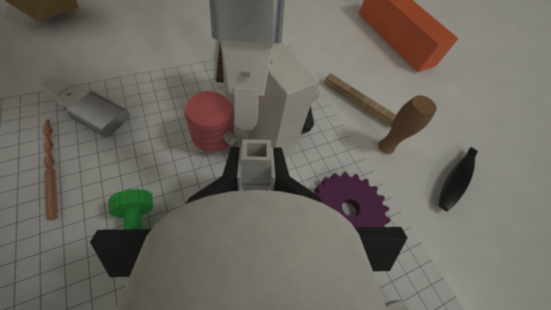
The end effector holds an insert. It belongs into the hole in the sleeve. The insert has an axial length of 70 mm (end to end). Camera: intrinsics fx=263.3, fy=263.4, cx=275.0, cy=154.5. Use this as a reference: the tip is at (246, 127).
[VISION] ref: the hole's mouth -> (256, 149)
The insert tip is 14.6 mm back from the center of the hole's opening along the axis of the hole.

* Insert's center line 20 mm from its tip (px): (247, 84)
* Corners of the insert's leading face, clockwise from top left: (241, 124), (252, 124), (251, 130), (240, 129)
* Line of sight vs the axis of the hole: 47°
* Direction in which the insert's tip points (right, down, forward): [-0.07, 0.82, 0.57]
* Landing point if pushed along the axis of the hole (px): (247, 150)

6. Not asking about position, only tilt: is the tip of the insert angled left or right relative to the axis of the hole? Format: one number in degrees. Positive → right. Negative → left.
-1

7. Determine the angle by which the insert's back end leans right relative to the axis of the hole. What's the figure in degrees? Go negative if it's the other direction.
+1

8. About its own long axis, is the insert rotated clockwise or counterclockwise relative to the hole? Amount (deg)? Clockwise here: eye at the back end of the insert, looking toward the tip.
3° clockwise

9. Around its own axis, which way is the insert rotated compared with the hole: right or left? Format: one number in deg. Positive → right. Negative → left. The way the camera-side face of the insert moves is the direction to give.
-3

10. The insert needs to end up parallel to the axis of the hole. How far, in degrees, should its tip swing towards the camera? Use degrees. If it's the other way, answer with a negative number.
-10

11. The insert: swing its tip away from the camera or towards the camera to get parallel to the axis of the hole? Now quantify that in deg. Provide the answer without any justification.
10° away
